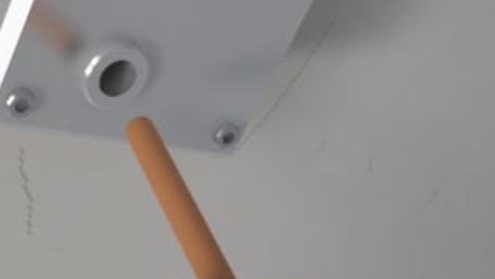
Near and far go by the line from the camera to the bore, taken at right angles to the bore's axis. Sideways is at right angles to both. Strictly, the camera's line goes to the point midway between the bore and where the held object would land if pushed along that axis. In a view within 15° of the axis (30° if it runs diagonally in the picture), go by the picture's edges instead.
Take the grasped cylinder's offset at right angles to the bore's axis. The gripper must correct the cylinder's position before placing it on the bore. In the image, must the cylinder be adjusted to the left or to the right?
To the right

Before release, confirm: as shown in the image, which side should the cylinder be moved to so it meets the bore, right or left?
Right

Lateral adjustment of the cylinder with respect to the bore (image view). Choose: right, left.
Right

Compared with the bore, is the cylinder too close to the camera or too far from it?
Too far

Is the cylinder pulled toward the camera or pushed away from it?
pushed

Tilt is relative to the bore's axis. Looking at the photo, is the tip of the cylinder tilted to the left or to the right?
To the right.

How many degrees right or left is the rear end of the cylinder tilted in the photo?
7.1° left.

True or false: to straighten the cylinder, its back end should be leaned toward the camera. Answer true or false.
false

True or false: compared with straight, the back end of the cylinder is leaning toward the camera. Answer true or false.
true
